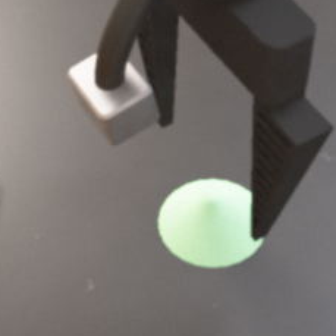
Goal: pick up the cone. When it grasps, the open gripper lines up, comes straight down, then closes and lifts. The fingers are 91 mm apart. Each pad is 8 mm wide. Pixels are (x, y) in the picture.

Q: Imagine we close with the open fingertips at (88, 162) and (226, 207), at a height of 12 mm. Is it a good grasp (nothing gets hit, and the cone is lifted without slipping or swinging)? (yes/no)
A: no
